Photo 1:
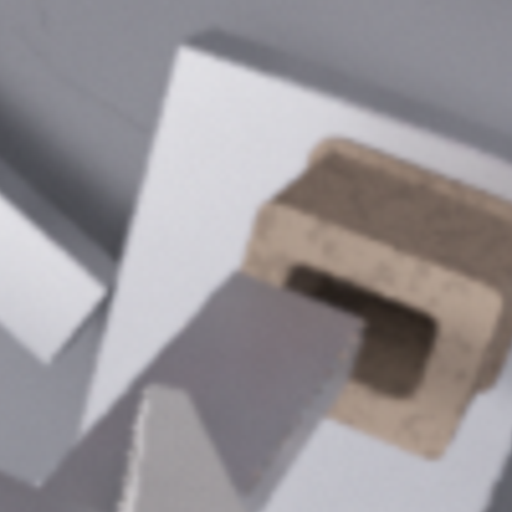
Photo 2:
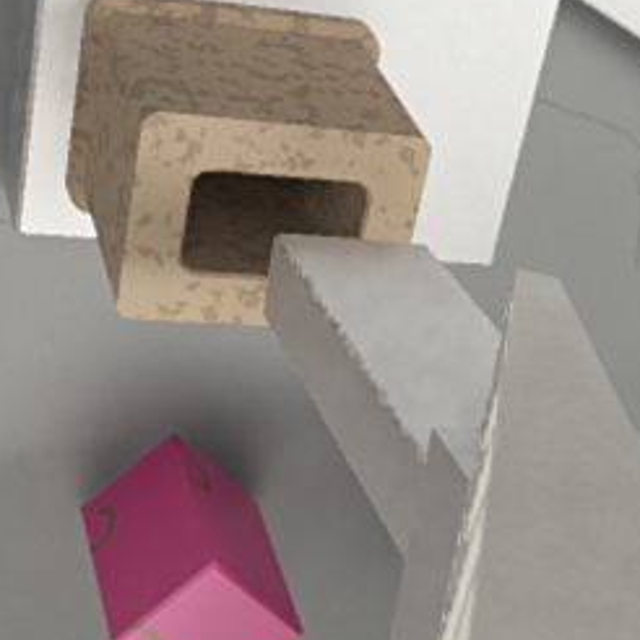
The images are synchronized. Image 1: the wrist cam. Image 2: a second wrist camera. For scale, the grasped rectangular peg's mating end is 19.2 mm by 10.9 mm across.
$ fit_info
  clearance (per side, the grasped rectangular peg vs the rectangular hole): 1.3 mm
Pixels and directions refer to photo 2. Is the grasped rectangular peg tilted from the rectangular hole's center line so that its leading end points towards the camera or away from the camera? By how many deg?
away, 5.4 degrees

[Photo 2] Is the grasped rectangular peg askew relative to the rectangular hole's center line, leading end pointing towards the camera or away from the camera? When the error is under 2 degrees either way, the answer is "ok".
away

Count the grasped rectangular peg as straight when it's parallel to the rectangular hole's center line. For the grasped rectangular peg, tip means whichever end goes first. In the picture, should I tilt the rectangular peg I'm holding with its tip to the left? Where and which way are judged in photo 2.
No

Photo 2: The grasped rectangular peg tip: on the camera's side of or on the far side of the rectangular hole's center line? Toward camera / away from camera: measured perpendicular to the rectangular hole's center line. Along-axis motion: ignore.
far side

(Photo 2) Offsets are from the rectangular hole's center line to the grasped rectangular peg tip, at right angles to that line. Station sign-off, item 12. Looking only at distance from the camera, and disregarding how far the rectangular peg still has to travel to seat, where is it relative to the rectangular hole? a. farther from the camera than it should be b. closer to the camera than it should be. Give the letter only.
a
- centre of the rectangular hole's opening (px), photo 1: (352, 333)
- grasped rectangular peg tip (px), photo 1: (288, 329)
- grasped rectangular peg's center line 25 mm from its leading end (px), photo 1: (219, 417)
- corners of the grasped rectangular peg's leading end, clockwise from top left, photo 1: (230, 267), (367, 321), (344, 390), (212, 336)
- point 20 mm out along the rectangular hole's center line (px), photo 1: (311, 384)
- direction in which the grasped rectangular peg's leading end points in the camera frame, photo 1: [0.39, -0.54, 0.75]
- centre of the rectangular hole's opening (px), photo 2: (275, 228)
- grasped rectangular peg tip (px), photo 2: (346, 281)
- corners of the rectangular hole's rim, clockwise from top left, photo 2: (194, 169), (371, 185), (350, 282), (178, 271)
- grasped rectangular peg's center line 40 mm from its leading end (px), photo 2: (452, 431)
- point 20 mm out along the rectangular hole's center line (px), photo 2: (313, 309)
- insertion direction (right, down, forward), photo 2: [-0.32, -0.56, 0.76]
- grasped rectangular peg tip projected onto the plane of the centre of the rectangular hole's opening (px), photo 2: (326, 242)
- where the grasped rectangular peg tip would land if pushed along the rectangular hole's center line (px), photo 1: (309, 305)

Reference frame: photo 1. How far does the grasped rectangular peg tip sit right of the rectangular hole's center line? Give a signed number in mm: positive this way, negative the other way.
-6.2

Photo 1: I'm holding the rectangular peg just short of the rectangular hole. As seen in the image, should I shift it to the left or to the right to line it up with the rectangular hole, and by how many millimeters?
To the right, 6.2 mm

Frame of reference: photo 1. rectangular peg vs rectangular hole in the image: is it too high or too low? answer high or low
high

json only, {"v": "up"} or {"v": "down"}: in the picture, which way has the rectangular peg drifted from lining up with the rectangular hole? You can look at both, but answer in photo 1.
{"v": "up"}
